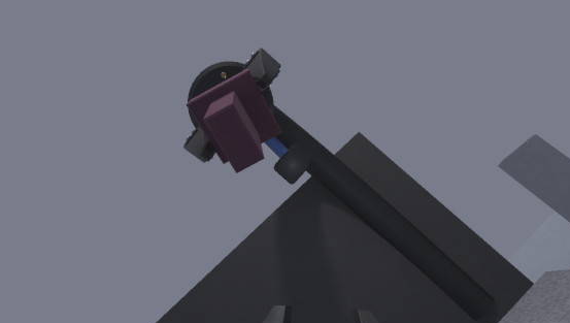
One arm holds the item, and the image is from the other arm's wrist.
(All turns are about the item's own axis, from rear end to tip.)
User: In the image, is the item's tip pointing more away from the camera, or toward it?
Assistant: toward
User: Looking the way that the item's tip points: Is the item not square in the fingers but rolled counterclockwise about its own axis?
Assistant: yes
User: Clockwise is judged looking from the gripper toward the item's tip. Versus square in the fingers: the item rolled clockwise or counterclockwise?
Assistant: counterclockwise
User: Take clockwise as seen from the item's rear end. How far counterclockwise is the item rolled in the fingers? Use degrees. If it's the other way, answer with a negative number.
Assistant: 22
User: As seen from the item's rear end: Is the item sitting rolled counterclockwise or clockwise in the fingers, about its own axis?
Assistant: counterclockwise
